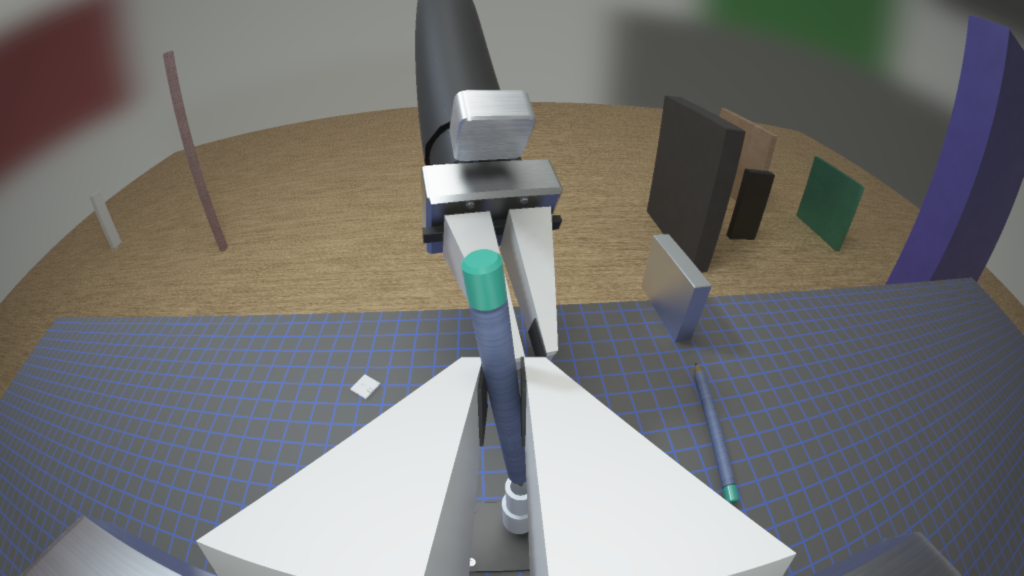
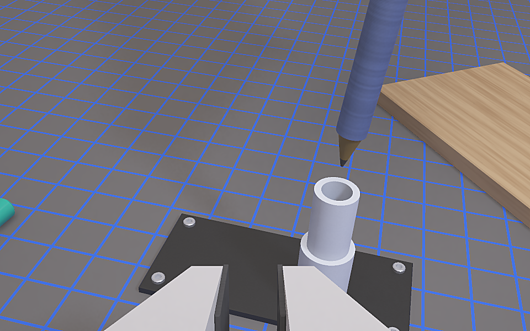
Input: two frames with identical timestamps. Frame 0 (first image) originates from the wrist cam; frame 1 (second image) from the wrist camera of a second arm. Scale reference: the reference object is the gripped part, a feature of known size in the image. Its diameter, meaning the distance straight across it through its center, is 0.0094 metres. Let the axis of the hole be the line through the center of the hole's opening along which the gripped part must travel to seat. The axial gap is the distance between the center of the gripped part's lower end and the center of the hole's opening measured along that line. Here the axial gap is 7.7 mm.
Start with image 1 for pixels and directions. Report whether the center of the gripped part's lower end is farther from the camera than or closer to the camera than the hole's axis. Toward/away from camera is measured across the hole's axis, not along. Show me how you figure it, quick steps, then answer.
Image 1: lower end at (521, 485), hole at (520, 486)
Image 2: lower end at (341, 165), hole at (337, 190)
Let g be the gap along the axis, d the offset away from image 1's camera, and s the offset to the right in image 1
s ≈ 0.2 mm
In image 1 it looks 0.4 mm out along the axis: 0.39 g + 0.92 d = 0.4
In image 2 it looks 7.9 mm out along the axis: 0.8 g - 0.6 d + 0.09 s = 7.9
Solving: g = 7.7 mm, d = -2.8 mm
=> closer
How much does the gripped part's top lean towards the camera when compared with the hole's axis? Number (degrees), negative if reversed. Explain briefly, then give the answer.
If it were straight, the gripped part would be seen about 23° from end-on
It's seen about 23° from end-on
Its top leans 23 - 23 = 0°
=> 0
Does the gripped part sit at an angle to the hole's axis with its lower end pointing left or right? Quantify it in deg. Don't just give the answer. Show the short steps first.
Lower end at (521, 485)
50 mm back along its center line: (510, 430)
If it were straight, that would be at (523, 429)
The difference has a component of 12.8 px left
At about 2.89 px/mm, that's 12.8 / 2.89 = 4.4 mm
Its top leans asin(4.4 / 50) = 5° that way, so its lower end points right
=> 5 degrees right
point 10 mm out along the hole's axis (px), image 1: (520, 477)
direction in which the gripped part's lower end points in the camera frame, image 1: [0.09, 0.78, 0.62]
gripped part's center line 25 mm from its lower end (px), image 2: (361, 95)
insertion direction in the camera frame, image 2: [-0.06, 0.81, 0.58]
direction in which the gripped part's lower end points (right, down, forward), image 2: [-0.15, 0.80, 0.59]
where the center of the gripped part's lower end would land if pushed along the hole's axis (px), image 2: (338, 185)
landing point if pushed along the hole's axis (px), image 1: (520, 491)
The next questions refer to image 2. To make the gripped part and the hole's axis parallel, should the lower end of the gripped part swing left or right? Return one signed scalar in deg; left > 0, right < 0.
-5
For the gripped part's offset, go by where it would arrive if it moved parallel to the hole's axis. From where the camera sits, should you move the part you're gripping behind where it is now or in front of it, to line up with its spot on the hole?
In front
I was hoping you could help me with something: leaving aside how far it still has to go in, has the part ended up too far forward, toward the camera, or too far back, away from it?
back
